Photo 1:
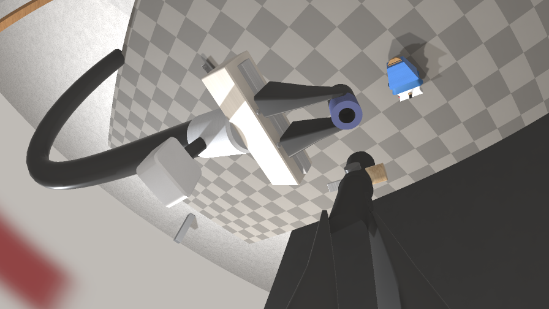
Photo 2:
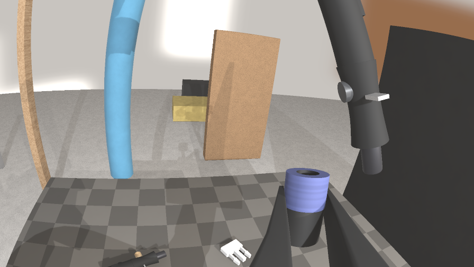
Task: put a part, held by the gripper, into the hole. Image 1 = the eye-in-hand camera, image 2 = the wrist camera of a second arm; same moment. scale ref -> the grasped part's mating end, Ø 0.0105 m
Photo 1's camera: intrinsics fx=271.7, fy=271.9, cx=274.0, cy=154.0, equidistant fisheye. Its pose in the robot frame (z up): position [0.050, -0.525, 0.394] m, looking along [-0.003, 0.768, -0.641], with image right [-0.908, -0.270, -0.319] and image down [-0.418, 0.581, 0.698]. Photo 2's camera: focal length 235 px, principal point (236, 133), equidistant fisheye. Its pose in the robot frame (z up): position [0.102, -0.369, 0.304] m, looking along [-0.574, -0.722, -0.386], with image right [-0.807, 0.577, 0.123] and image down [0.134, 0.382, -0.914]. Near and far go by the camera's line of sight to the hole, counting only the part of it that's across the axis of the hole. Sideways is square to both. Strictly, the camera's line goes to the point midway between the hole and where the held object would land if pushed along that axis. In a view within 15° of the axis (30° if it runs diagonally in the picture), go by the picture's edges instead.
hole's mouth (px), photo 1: (347, 115)
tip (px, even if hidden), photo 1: (362, 157)
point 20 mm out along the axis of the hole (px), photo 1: (351, 130)
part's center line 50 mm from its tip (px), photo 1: (356, 188)
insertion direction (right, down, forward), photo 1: [0.09, -0.55, 0.83]
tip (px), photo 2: (372, 170)
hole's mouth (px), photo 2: (307, 172)
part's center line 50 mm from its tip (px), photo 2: (357, 69)
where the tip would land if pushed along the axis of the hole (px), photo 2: (371, 175)
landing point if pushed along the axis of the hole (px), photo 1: (361, 155)
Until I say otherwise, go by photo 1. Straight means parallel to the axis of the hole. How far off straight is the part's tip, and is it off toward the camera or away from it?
18.1°, away from the camera
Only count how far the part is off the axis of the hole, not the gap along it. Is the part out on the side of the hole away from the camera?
Yes
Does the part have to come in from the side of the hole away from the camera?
Yes
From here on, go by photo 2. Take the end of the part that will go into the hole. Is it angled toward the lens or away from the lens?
Away from the lens
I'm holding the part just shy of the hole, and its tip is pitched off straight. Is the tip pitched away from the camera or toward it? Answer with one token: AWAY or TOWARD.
AWAY
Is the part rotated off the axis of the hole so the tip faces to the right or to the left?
right
